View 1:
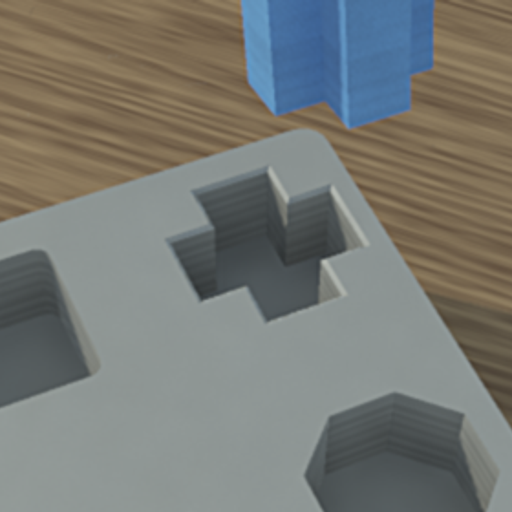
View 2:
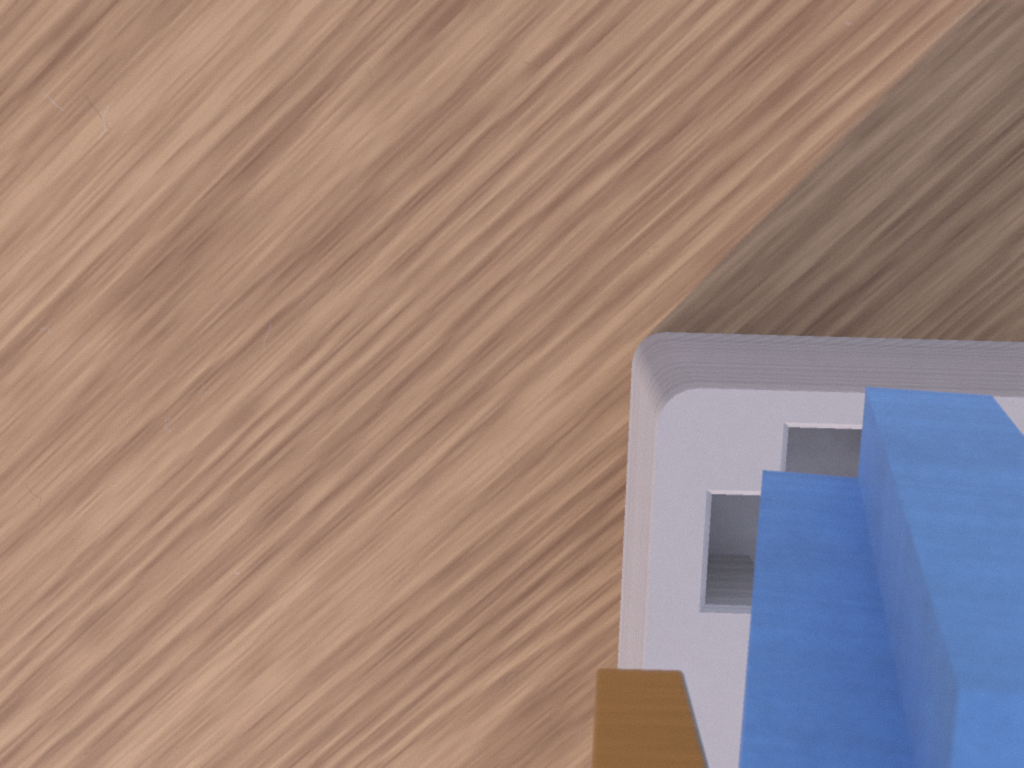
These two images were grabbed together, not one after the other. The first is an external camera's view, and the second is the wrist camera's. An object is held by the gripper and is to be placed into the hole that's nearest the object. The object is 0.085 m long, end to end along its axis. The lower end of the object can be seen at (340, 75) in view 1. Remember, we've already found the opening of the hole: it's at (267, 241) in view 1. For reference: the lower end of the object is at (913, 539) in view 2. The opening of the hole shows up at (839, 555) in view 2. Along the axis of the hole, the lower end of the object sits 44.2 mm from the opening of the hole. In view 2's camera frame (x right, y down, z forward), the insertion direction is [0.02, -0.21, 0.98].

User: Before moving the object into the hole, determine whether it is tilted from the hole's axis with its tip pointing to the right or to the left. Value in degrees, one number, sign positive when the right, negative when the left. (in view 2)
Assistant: 12

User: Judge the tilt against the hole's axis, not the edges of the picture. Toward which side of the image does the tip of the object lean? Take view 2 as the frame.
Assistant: Right

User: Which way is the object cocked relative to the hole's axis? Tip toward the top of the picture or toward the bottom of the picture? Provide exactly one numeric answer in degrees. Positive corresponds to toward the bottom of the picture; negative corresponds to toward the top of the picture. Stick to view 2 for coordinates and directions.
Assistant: 1

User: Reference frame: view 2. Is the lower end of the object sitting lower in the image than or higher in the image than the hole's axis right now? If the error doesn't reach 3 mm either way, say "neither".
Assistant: higher

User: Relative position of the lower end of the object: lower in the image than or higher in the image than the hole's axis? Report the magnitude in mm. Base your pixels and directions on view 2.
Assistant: 19 mm higher
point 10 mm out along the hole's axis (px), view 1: (267, 214)
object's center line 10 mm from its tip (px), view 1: (339, 35)
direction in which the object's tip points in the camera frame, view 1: [0.03, 0.69, 0.72]
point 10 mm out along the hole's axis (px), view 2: (854, 578)
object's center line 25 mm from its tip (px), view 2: (936, 615)
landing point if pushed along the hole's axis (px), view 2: (828, 445)
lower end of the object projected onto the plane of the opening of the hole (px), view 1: (331, 209)
